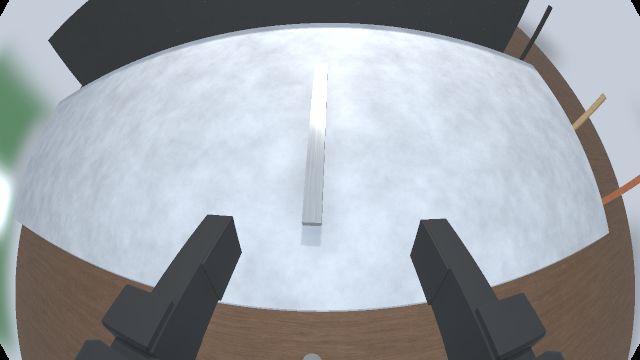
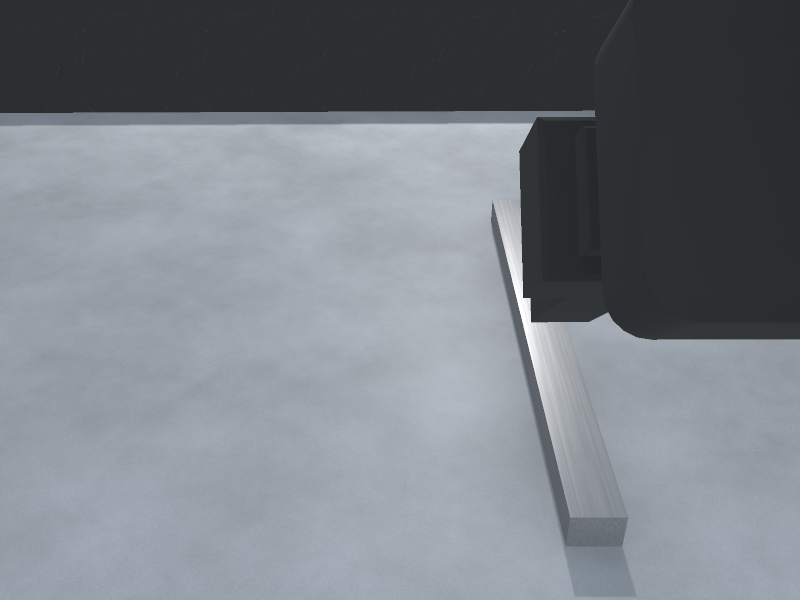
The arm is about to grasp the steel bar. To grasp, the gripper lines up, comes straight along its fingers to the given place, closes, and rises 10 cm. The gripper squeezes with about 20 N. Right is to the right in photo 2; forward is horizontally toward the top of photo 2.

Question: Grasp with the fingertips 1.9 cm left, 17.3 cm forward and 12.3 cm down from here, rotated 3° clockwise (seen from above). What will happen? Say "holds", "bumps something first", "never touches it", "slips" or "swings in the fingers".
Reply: holds
